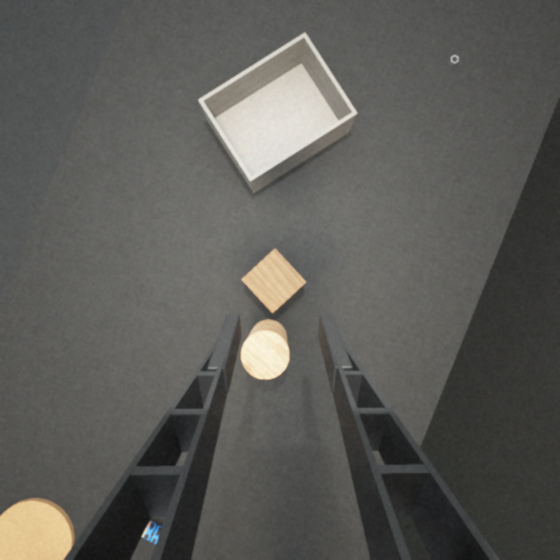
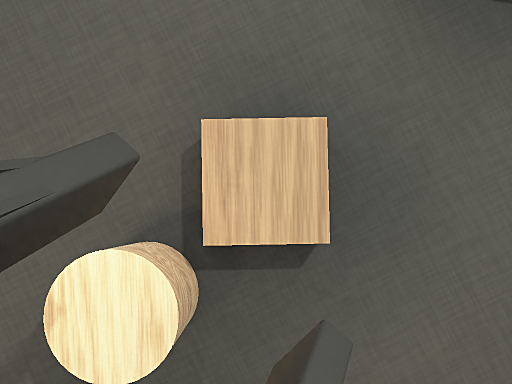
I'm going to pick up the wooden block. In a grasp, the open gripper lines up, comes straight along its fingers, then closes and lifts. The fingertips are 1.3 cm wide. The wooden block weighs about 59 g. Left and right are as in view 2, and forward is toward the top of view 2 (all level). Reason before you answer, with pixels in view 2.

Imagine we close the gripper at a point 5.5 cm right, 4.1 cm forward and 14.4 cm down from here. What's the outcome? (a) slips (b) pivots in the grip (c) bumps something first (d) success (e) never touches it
Open fingertips: (327, 109) and (403, 175)
Their height above the table: 2.4 cm
Way in: a finger hits the wooden block at (306, 127).
Answer: c
